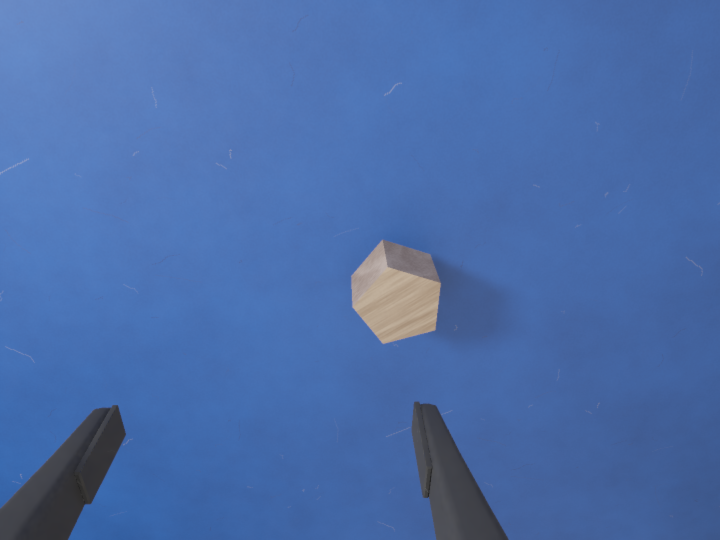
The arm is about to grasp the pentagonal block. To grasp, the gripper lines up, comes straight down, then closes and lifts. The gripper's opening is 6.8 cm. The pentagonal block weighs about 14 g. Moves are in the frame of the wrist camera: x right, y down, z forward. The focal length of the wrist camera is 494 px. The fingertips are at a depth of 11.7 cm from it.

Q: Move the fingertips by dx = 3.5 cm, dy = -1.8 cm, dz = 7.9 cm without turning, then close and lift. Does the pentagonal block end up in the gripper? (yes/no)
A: no

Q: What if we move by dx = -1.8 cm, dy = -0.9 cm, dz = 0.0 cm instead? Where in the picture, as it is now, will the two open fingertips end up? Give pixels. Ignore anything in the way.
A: (44, 380) and (336, 378)

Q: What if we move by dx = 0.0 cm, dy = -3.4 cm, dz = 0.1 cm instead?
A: (124, 273) and (412, 273)

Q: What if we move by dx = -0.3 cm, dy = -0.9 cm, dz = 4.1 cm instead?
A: (175, 350) and (389, 349)

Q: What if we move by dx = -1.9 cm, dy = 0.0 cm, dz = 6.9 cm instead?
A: (161, 363) and (343, 361)
